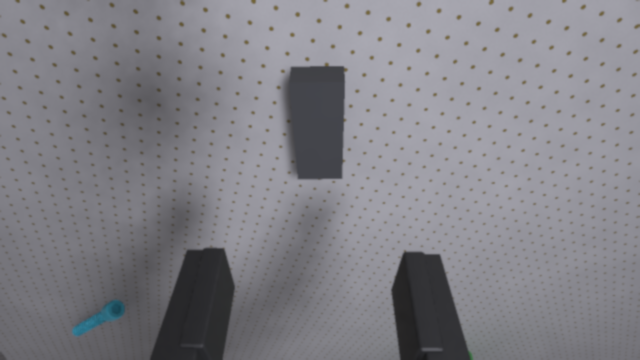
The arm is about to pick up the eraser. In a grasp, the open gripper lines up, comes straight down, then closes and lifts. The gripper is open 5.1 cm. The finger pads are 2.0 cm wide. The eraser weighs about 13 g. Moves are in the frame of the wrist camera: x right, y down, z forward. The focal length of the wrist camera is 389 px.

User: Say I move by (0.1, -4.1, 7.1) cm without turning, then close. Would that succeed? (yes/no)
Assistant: yes

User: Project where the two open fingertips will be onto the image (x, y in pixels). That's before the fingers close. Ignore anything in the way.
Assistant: (265, 151) and (369, 154)

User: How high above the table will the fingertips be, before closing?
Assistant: 0.7 cm
